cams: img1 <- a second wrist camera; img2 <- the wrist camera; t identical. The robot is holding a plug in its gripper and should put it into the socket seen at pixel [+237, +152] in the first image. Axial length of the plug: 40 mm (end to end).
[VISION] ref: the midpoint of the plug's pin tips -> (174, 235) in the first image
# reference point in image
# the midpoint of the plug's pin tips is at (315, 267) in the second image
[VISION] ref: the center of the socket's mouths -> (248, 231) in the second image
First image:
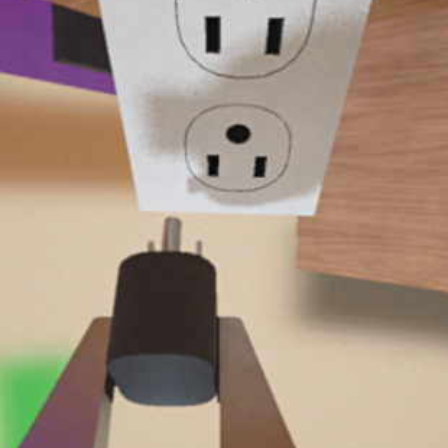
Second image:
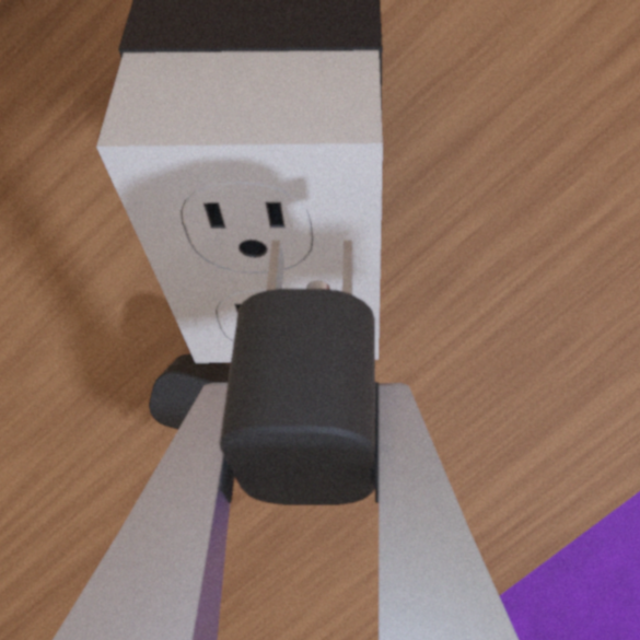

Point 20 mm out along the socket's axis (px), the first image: (236, 210)
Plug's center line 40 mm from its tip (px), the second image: (302, 472)
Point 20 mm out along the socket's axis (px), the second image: (241, 307)
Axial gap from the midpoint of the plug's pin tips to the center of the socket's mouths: 19.0 mm
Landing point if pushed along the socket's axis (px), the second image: (318, 192)
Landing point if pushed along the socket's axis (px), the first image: (179, 182)
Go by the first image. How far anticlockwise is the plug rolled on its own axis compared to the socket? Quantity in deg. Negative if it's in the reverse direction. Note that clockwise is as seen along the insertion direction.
1
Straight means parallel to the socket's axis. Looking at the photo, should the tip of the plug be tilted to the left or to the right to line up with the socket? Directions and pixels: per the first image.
To the right.
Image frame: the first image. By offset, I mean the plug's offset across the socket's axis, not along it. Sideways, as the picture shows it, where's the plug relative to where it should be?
Too far left
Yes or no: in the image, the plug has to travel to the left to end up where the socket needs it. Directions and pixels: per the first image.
No
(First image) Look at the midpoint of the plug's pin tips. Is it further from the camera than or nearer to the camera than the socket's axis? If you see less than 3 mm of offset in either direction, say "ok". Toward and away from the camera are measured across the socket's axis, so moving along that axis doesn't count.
Further
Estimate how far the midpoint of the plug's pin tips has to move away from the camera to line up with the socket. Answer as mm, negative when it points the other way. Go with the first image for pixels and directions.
-12.5
